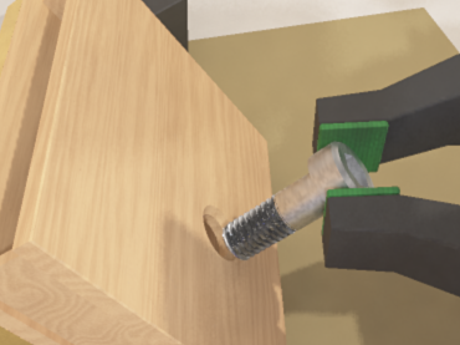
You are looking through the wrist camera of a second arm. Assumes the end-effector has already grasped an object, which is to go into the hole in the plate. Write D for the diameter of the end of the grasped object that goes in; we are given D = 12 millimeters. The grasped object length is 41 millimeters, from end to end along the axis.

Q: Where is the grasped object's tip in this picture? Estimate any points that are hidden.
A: (234, 243)
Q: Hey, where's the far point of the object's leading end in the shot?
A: (243, 239)
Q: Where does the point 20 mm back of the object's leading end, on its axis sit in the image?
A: (291, 209)
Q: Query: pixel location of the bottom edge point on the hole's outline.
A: (230, 254)
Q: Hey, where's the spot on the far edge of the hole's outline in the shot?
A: (229, 229)
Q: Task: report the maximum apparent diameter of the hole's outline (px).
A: 46 px
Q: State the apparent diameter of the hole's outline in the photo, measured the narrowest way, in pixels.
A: 20 px
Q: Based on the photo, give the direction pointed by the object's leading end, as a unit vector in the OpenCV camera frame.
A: [-0.72, 0.46, 0.52]
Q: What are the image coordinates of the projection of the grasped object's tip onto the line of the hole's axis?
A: (227, 229)
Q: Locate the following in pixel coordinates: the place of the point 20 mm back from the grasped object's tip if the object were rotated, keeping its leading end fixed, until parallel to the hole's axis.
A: (296, 215)
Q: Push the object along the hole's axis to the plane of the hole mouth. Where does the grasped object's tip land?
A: (227, 246)
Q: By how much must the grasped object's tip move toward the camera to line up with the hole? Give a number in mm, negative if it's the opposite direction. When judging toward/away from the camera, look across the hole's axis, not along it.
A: 0.4
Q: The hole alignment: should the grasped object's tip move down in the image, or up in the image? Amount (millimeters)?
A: Up, 4.4 mm
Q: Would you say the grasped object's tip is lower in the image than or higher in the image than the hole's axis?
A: Lower
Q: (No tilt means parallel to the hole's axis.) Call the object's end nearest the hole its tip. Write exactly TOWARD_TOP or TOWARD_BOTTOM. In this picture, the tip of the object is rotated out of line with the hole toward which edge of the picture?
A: TOWARD_BOTTOM
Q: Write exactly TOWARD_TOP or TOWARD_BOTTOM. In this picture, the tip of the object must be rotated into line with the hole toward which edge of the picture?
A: TOWARD_TOP
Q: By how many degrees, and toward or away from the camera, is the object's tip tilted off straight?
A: 3 degrees, away from the camera.
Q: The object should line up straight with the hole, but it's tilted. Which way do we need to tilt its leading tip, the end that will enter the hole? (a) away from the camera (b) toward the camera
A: b
